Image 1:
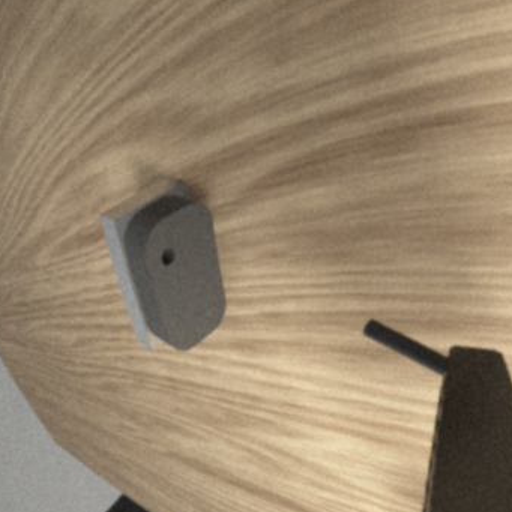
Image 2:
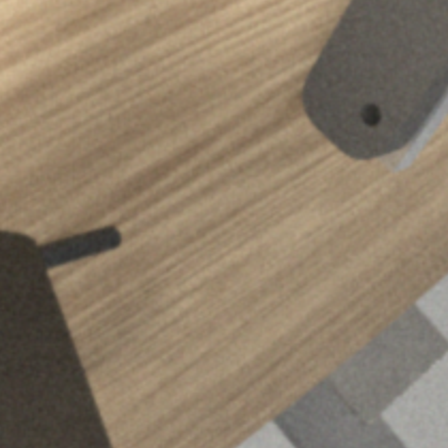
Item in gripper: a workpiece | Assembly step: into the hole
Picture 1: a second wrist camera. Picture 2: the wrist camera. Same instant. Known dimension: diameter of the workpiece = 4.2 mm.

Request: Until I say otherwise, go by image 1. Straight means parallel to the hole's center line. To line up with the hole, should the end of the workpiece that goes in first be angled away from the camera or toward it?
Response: away
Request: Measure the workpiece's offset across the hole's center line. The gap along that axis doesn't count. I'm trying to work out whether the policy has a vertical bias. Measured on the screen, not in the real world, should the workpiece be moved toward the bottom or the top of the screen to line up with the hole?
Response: Bottom
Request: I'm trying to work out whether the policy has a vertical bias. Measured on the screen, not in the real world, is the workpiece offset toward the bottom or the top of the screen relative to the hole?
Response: Top
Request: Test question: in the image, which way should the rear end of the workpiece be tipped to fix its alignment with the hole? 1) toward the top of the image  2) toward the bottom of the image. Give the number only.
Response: 1
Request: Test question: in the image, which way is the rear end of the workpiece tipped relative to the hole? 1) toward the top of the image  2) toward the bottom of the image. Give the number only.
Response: 2
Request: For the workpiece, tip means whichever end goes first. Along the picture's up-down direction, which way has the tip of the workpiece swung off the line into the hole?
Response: Upward
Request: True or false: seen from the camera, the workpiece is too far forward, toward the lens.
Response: True
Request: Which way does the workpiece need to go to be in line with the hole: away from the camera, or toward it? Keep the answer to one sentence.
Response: It needs to go away from the camera.
